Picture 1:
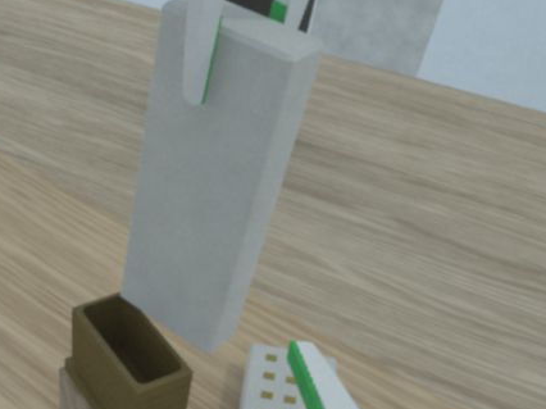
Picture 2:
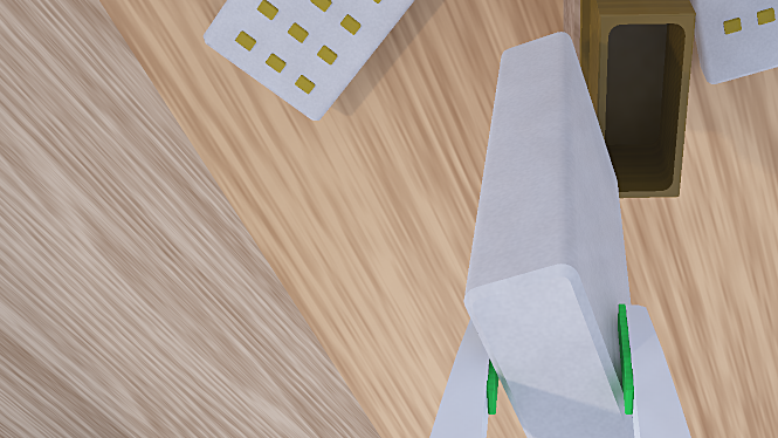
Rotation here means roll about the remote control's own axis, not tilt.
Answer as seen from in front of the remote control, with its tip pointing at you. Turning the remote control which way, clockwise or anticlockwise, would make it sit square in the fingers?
anticlockwise
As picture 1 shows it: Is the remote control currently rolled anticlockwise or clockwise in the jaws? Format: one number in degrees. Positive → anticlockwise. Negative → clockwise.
18
